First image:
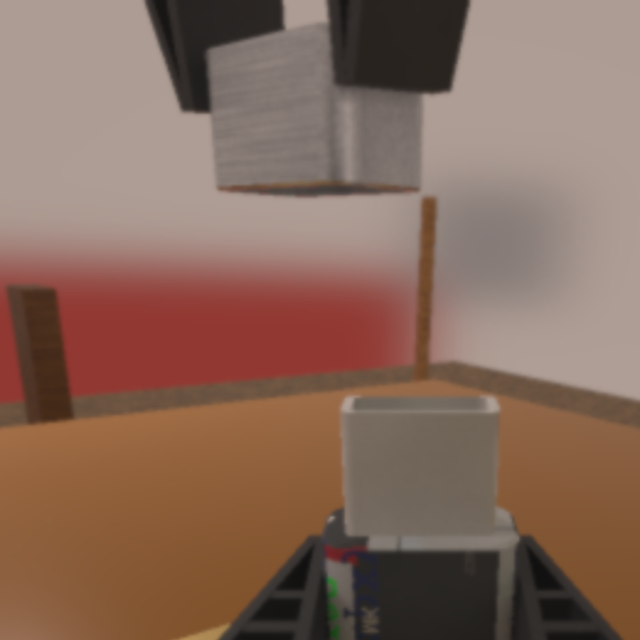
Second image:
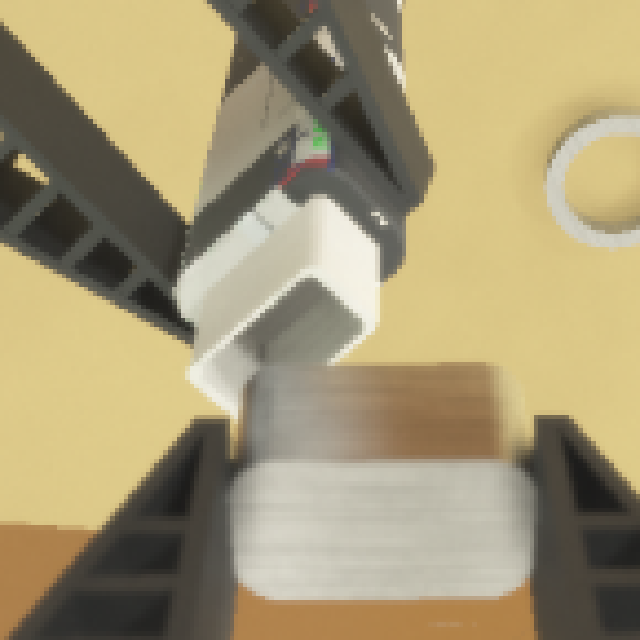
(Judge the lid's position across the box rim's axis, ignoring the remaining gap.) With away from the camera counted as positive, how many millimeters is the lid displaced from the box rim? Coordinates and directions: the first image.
3.5 mm
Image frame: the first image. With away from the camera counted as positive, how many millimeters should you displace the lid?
-3.5 mm
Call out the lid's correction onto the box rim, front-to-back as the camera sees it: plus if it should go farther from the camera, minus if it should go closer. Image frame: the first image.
-3.5 mm
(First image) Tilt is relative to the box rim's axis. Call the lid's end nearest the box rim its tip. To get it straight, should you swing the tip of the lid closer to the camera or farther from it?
farther
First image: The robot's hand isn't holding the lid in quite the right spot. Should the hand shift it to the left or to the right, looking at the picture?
It should shift it to the right.
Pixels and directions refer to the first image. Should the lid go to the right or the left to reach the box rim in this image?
The right
